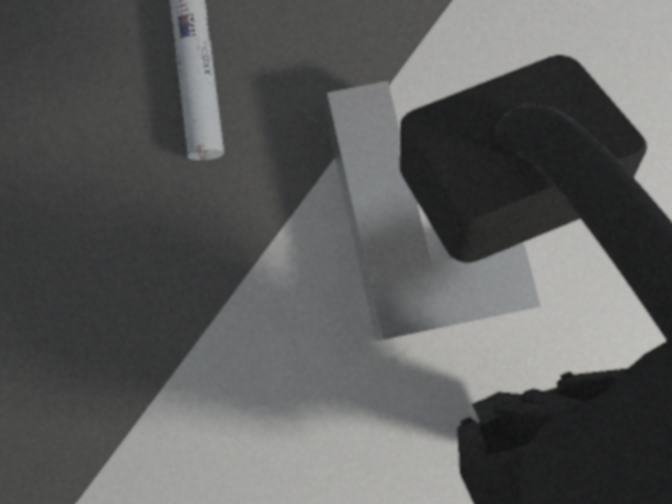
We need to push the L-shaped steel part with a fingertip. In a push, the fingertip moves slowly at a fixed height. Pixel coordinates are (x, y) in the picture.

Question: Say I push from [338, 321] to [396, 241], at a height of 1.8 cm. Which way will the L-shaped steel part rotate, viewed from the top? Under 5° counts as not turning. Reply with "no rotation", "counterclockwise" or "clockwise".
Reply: counterclockwise
